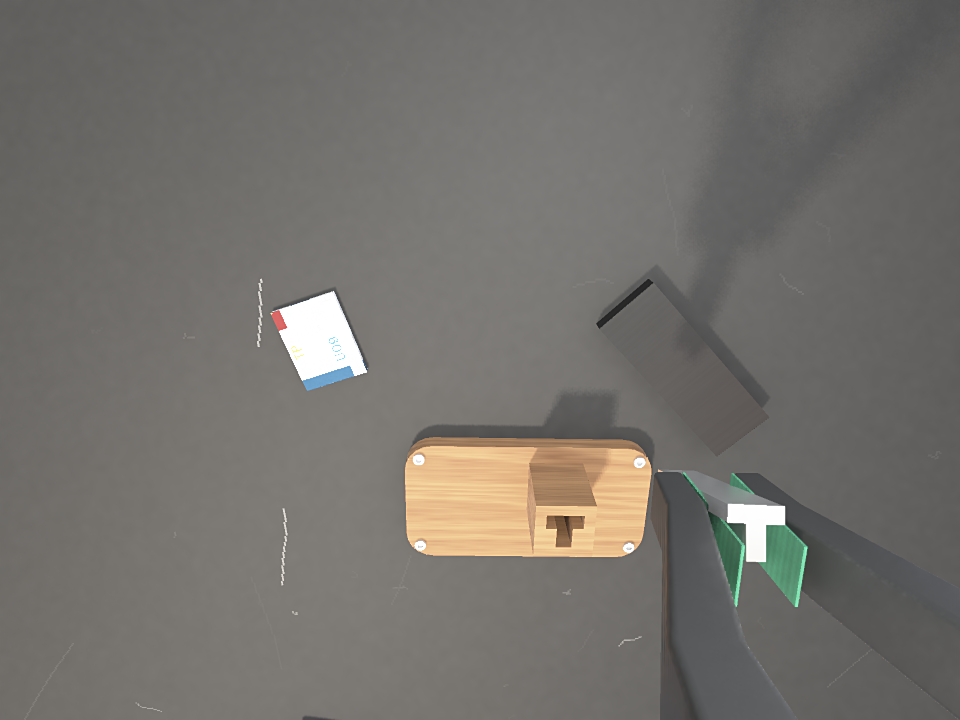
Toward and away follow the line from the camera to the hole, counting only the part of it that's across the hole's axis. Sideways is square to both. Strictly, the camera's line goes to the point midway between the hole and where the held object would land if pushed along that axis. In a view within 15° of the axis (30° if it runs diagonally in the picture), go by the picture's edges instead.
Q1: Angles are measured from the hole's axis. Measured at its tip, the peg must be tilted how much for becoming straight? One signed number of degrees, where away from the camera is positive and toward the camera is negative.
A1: -24.2°
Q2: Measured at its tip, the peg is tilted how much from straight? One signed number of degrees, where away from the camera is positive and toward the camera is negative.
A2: +24.2°
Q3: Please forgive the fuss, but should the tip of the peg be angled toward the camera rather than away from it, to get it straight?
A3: Yes
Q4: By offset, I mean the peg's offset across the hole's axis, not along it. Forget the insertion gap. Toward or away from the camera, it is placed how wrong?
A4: Too much toward the camera
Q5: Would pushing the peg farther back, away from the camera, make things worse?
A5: No
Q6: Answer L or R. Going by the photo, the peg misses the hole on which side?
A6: R
